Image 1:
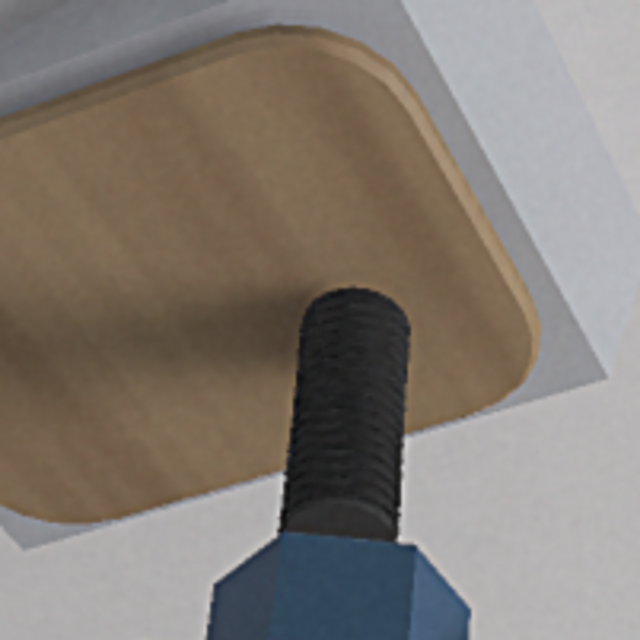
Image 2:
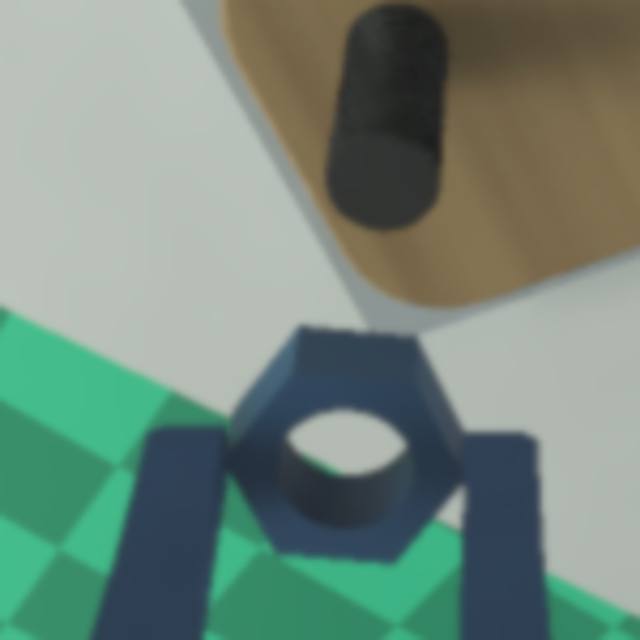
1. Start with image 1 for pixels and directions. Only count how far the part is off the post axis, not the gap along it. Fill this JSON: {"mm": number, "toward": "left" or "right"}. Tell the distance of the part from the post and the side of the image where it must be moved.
{"mm": 0.7, "toward": "left"}
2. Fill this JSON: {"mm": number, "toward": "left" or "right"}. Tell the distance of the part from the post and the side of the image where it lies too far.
{"mm": 0.7, "toward": "right"}
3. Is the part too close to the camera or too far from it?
Too close
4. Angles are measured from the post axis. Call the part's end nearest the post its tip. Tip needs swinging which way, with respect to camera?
Away from the camera.
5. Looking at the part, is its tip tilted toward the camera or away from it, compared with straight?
toward
